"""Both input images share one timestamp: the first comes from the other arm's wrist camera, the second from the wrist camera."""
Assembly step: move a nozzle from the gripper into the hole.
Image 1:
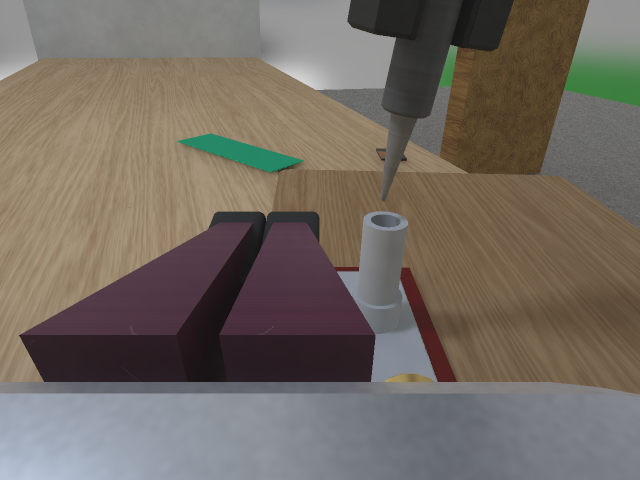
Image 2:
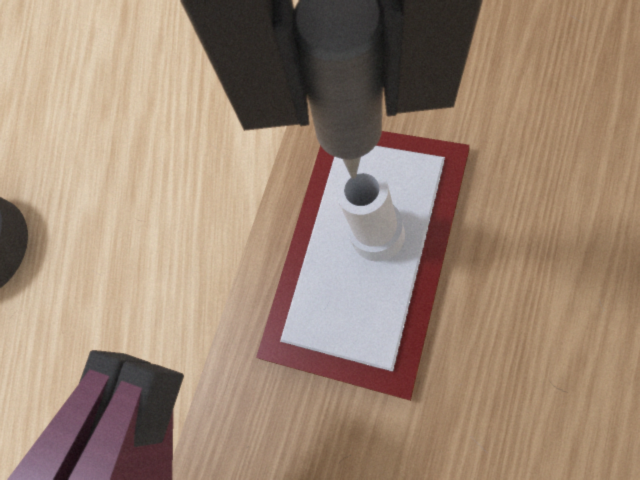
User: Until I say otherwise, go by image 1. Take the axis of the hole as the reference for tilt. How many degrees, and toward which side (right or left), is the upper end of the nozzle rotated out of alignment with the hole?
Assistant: 7.4° to the right

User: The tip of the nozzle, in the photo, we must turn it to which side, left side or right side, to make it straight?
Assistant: right

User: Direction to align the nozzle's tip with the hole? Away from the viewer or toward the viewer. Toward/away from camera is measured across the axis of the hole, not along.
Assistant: Toward

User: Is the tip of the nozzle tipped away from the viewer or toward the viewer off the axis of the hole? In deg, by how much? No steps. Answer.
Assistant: 0.2° away

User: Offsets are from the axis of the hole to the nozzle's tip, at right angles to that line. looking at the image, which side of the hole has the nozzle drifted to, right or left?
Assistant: left

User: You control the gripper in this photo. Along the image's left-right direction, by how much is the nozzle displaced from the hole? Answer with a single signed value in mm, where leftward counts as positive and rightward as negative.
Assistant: +2.0 mm
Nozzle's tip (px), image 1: [382, 200]
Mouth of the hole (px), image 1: [385, 220]
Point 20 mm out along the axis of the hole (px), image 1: [391, 169]
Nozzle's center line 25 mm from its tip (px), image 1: [399, 134]
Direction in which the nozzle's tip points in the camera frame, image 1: [-0.16, 0.86, 0.49]
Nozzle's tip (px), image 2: [353, 175]
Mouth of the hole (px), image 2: [361, 189]
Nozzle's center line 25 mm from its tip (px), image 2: [350, 142]
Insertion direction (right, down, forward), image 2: [0.20, 0.31, 0.93]
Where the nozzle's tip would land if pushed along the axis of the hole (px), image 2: [357, 185]
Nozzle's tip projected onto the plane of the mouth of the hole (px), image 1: [380, 219]

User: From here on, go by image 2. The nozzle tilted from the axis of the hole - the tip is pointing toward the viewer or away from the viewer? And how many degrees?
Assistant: 5.5° away
